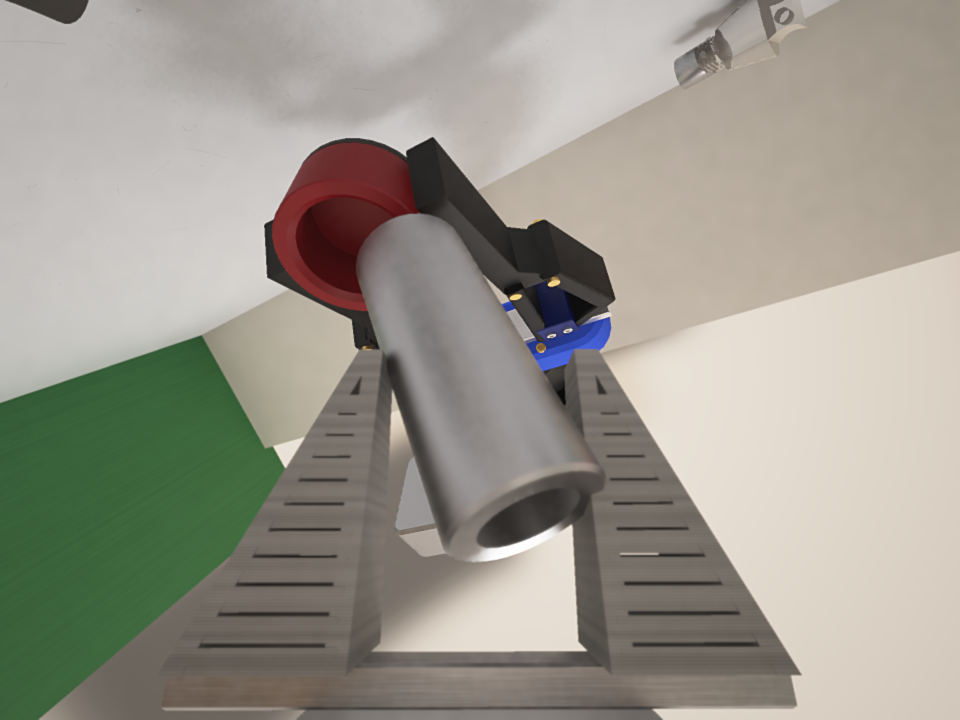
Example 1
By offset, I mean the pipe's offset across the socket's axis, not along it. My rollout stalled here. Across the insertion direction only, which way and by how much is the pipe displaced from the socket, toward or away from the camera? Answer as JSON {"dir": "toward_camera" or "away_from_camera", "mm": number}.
{"dir": "toward_camera", "mm": 7.0}

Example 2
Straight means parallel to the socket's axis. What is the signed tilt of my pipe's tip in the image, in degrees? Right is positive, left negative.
-19.0°

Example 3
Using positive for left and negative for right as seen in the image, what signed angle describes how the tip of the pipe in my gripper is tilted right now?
19.0°

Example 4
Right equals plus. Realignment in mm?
-15.2 mm

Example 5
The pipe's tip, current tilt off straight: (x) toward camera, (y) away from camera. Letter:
y

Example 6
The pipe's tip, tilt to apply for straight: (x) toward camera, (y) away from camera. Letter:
x

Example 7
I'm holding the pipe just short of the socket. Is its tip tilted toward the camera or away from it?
Away from the camera.
